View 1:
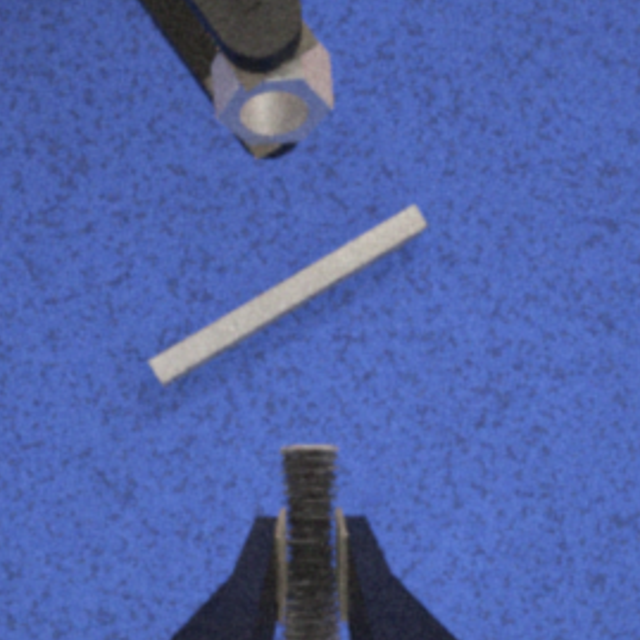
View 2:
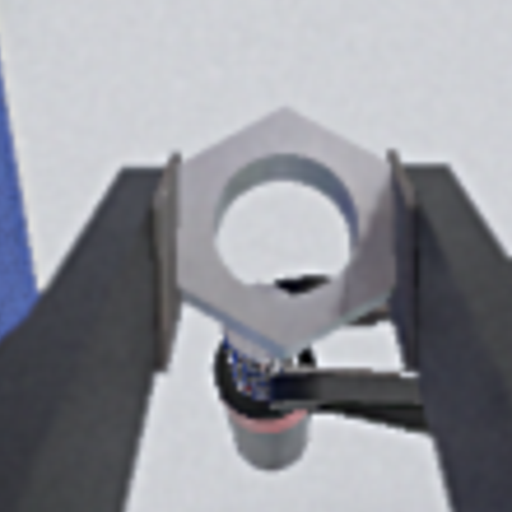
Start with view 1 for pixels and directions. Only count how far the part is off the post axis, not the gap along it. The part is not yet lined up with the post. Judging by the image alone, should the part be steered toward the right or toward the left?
Toward the right
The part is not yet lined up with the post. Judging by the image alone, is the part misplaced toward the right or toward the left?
Toward the left
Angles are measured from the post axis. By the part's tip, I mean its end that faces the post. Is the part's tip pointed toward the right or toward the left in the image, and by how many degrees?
Toward the right, 4°
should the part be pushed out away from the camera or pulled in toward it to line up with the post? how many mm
pushed out away from the camera, 3 mm
